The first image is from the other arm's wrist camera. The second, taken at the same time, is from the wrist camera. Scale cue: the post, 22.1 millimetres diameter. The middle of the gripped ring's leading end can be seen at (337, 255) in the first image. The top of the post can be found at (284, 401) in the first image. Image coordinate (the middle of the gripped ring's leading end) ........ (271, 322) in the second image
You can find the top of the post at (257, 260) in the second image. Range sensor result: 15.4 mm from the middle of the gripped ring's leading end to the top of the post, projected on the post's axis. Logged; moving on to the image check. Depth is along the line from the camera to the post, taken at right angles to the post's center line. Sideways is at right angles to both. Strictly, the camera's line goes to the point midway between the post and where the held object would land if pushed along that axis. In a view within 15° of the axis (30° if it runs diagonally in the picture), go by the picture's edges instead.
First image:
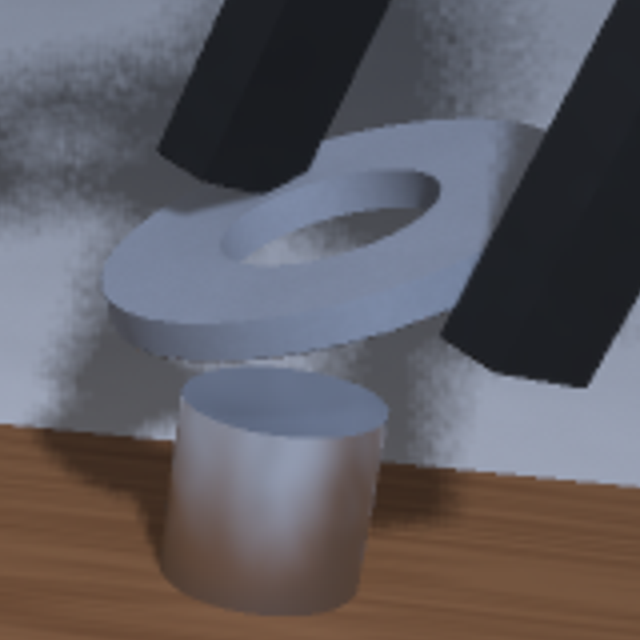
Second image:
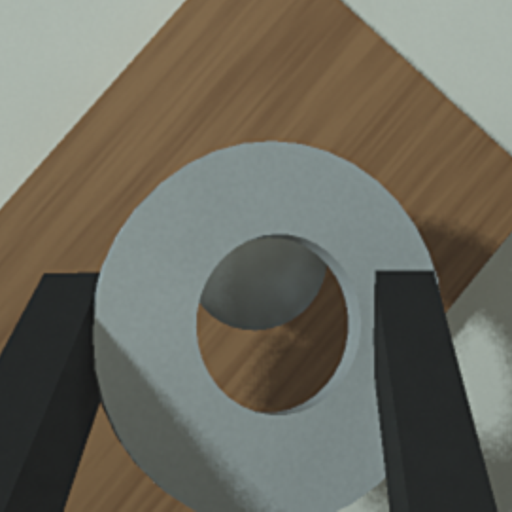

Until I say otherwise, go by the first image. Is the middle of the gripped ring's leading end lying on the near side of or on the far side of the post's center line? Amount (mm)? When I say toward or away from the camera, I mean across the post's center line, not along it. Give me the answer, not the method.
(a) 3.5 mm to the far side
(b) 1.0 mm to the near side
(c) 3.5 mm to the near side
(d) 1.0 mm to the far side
a
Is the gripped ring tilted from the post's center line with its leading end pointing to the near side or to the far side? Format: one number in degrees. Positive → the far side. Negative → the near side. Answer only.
6
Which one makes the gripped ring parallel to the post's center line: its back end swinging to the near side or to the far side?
far side
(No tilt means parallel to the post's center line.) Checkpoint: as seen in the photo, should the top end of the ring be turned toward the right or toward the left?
right
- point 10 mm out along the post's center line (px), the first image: (298, 311)
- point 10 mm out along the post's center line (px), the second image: (265, 278)
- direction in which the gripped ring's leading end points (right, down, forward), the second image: [-0.34, 0.29, 0.89]
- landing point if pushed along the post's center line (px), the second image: (259, 289)
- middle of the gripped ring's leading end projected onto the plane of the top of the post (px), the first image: (315, 394)
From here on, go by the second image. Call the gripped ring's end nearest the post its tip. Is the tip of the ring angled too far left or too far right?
Too far left
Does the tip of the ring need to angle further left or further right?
Further right
